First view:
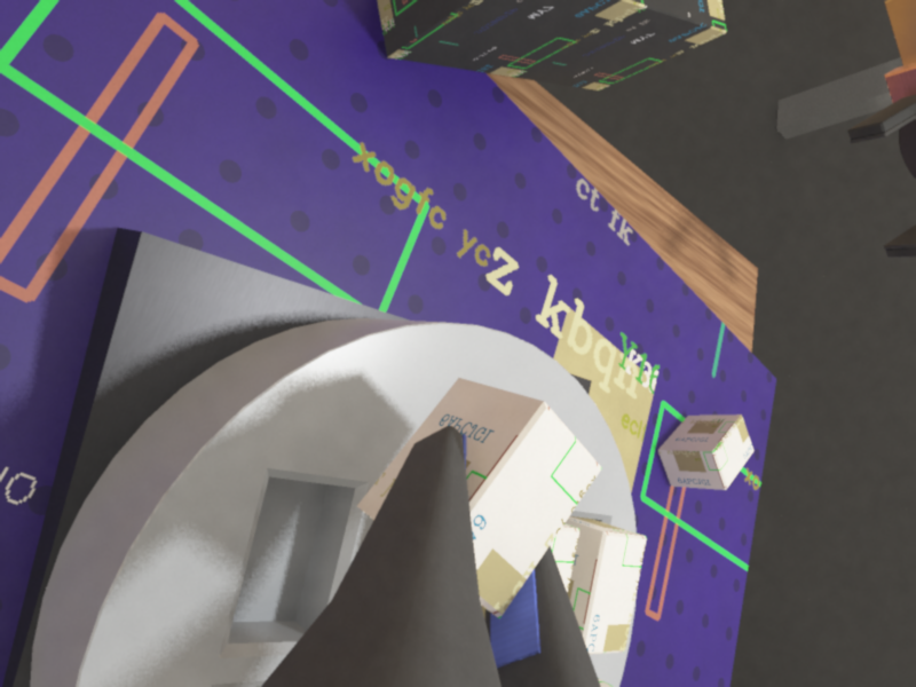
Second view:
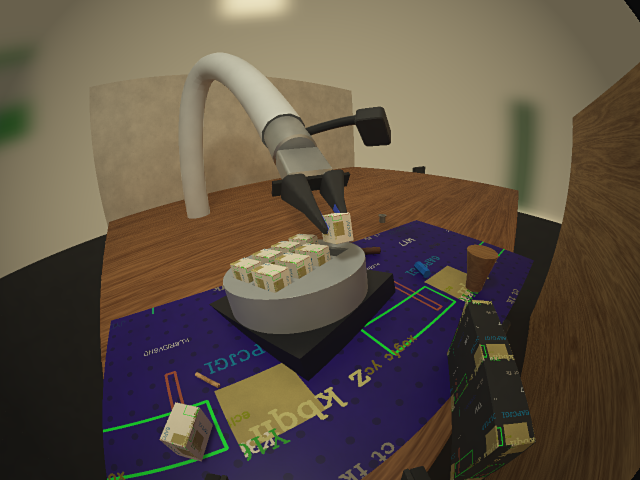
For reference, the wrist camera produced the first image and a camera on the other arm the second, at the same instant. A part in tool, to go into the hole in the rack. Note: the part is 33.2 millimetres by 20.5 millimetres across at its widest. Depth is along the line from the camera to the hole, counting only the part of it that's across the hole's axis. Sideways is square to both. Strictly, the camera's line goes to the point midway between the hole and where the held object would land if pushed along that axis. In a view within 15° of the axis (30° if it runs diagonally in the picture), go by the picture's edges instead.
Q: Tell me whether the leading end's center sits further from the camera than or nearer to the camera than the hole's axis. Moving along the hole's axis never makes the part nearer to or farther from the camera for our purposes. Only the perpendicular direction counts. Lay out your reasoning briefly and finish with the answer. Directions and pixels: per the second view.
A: The second view: leading end at (337, 241), hole at (330, 250)
The first view: leading end at (438, 467), hole at (299, 564)
Let g be the gap along the axis, d the offset away from the second view's camera, and s the offset to the right in the second view
s ≈ 10.5 mm
In the second view it looks 8.7 mm out along the axis: 0.94 g + 0.33 d - 0.01 s = 8.7
In the first view it looks -30.8 mm across the axis (down is positive): 0.9 d - 0.43 s = -30.8
Solving: g = 19.6 mm, d = -29.2 mm
So: Nearer

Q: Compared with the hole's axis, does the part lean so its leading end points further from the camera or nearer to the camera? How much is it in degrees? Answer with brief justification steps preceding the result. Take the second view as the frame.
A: If it were straight, the part would be seen about 73° from end-on
It's seen about 80° from end-on
Its rear end leans 80 - 73 = 7° further from the camera, so its leading end points nearer to the camera
So: Nearer, 7°

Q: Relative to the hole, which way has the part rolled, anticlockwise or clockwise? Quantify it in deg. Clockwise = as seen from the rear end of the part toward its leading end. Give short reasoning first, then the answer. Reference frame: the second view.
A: Across its leading end, its midline runs from (330, 243) to (345, 239)
Matched to the hole, that would run from (332, 243) to (343, 239)
So it's rolled about 27° clockwise
So: Clockwise, 27°
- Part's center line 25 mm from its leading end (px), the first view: (509, 503)
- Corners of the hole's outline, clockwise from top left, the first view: (273, 478), (360, 489), (323, 644), (230, 647)
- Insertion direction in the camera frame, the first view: [-0.63, -0.06, 0.77]
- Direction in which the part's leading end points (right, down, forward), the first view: [-0.53, -0.11, 0.84]
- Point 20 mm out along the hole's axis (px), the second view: (327, 235)
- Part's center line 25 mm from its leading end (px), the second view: (334, 218)
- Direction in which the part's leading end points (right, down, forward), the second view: [0.16, 0.97, 0.17]
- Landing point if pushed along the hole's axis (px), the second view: (340, 257)
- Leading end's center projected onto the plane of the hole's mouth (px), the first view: (387, 451)
